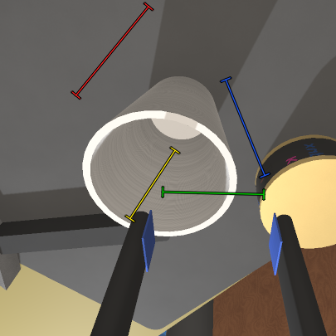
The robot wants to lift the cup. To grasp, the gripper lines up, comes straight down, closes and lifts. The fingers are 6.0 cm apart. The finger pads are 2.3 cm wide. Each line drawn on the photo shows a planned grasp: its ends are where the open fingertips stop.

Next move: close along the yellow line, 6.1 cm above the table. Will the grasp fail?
No.
